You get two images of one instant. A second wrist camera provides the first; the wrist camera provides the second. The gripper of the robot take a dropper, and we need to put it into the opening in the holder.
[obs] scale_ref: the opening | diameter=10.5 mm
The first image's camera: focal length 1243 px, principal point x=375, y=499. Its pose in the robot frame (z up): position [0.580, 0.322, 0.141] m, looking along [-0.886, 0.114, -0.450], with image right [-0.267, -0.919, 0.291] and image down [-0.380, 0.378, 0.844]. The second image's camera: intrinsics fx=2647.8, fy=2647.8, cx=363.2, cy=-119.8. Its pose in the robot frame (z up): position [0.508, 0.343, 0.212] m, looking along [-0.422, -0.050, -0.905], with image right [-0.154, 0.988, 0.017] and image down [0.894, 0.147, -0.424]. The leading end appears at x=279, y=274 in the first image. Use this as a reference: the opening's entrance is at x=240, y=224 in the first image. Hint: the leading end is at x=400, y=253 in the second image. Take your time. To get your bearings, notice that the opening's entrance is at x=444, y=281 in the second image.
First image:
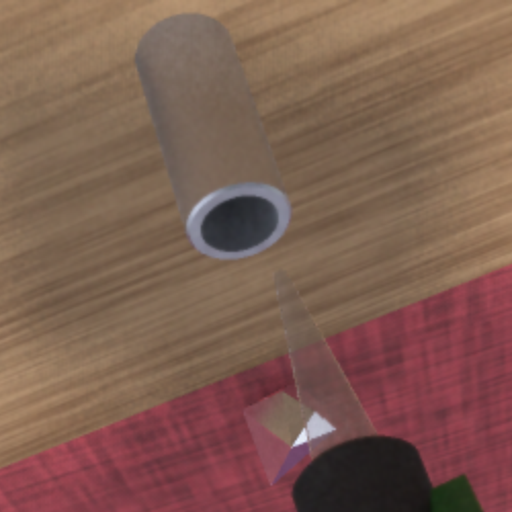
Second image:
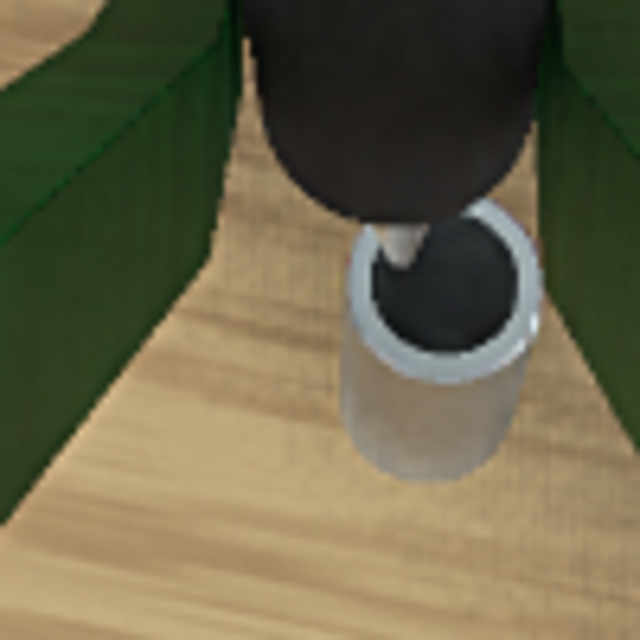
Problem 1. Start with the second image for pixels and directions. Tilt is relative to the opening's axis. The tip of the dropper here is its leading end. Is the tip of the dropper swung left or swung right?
It's swung right.
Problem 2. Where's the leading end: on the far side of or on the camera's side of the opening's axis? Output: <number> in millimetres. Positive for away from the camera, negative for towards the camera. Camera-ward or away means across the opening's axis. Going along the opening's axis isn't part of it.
-2.0
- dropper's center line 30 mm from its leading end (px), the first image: x=353, y=469
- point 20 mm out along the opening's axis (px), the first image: x=279, y=344
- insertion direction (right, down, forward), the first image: [-0.29, -0.84, 0.45]
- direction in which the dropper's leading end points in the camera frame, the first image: [-0.31, -0.82, 0.47]
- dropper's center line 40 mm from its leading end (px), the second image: x=396, y=37
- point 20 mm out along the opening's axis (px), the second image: x=459, y=190
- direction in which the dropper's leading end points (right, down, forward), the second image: [0.02, 0.41, 0.91]
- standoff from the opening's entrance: 11.8 mm
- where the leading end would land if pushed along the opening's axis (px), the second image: x=395, y=303
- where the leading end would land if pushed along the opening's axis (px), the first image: x=256, y=205
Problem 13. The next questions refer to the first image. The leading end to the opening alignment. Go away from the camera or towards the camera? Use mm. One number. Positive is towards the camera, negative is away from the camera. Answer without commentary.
-2.6
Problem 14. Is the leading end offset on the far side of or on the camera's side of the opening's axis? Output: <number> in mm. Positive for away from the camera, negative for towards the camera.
-2.6
